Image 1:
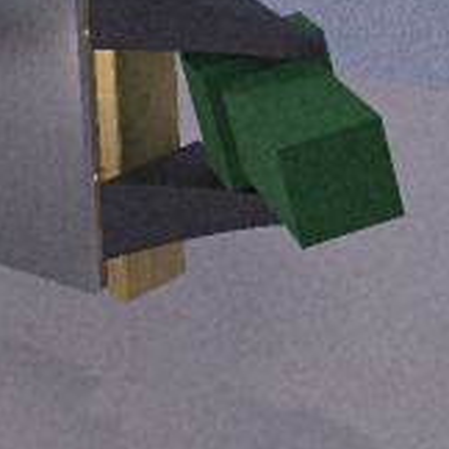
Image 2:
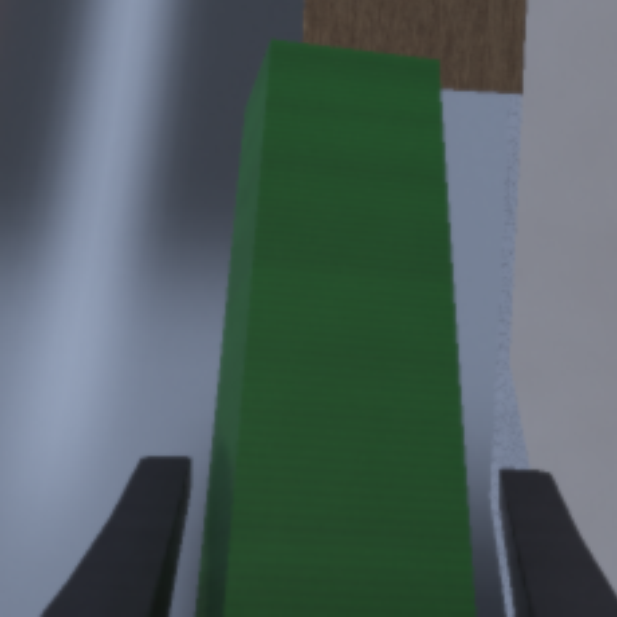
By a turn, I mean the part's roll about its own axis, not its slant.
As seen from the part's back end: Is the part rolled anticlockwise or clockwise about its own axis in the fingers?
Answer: clockwise
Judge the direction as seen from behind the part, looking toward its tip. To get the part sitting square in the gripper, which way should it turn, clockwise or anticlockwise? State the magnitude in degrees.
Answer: anticlockwise, 13°
